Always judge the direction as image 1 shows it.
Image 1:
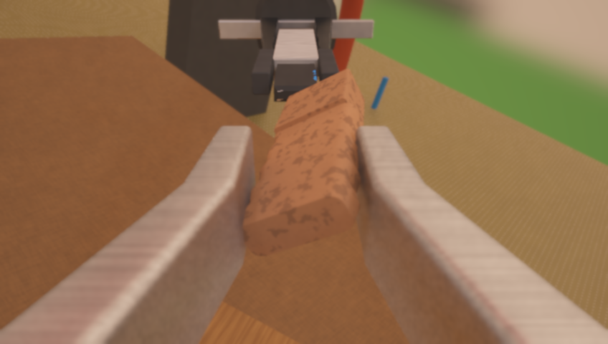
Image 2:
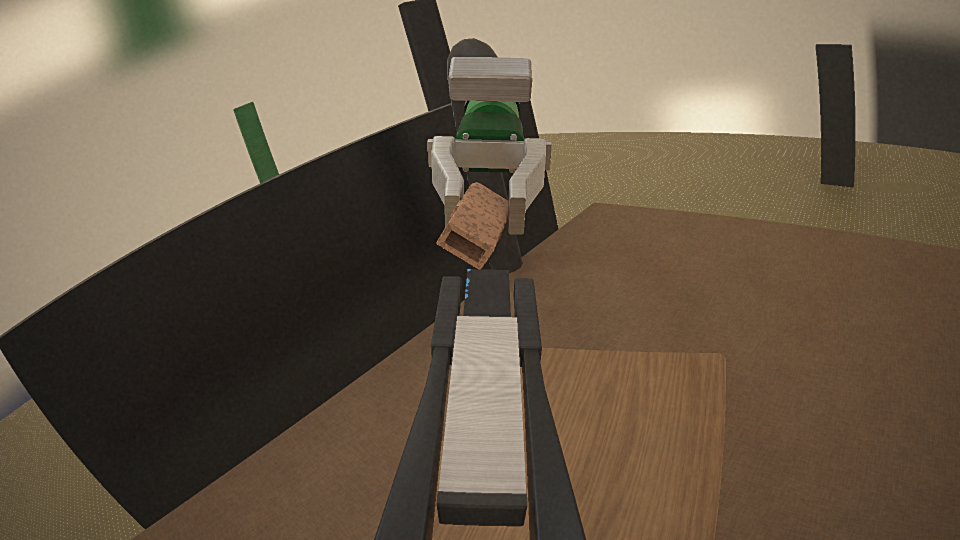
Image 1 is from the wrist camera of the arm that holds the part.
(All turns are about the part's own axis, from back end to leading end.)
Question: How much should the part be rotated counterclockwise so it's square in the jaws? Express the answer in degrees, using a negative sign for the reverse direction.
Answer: -29

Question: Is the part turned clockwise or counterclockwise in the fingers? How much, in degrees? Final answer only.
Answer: counterclockwise, 29 deg
